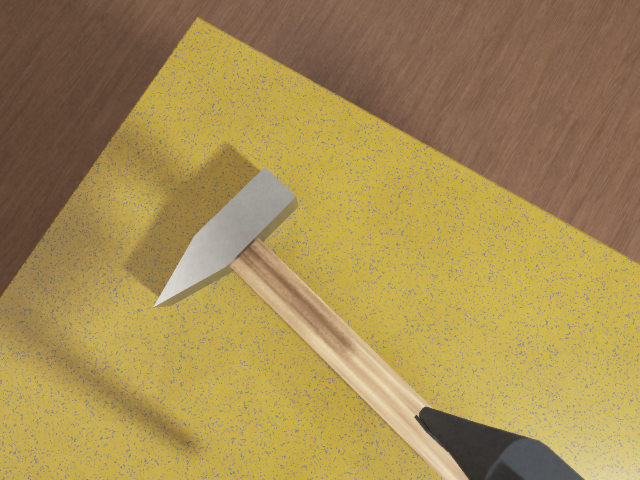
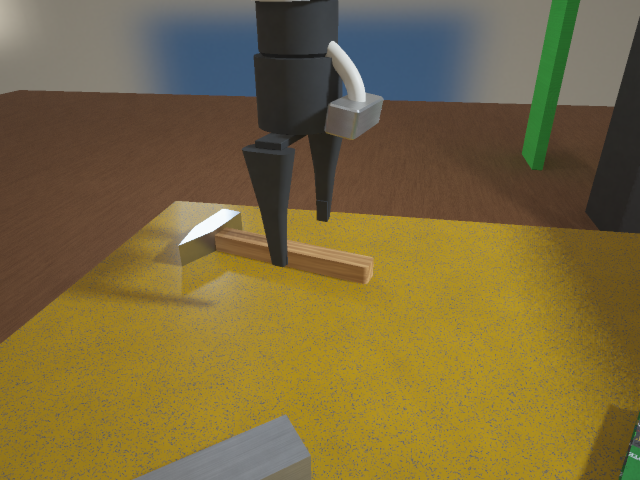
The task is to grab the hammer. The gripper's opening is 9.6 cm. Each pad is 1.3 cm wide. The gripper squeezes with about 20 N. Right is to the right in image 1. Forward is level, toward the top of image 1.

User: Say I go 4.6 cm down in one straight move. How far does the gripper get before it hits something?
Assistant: About 3.7 cm
